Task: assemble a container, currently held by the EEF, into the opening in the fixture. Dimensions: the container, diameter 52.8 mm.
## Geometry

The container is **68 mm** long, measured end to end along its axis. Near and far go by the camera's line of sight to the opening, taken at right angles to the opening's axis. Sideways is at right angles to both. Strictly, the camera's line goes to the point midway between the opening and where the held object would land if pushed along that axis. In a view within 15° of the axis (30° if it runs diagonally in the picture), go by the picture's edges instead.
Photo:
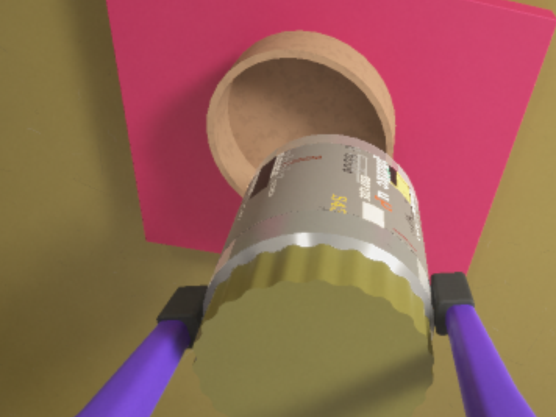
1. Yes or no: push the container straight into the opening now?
No. Tilt the container's tail end 3 degrees to the left and 5 degrees further from the camera, pivoting on its leading end. Move the container 15.8 mm to the left and 3.8 mm nearer to the camera. Then guide it straight in.
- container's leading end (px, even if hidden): (333, 214)
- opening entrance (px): (301, 147)
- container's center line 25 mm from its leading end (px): (328, 259)
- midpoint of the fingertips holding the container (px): (323, 294)
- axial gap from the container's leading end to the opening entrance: 26.6 mm
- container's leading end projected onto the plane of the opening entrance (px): (343, 172)
